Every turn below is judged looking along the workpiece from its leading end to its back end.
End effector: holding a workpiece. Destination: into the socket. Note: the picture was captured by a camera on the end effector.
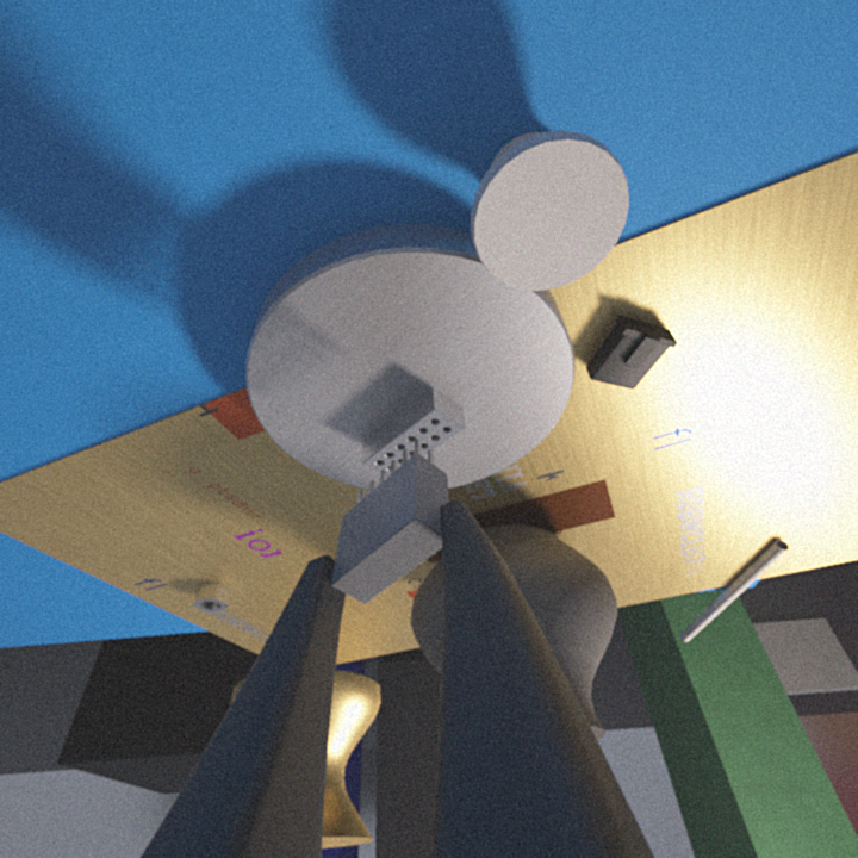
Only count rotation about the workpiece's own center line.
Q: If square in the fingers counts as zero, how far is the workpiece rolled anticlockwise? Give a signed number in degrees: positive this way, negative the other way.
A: -17
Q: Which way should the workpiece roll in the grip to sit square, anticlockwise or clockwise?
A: anticlockwise
